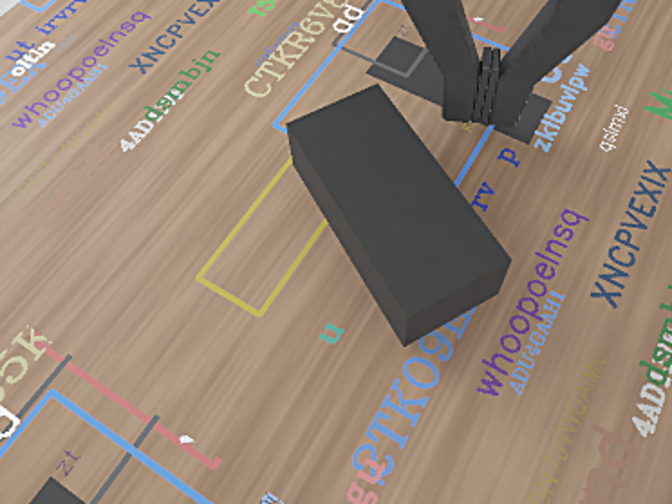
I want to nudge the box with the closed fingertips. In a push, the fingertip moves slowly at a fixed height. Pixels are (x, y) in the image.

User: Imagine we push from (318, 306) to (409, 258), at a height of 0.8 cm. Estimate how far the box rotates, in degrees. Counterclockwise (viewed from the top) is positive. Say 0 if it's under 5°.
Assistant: 33
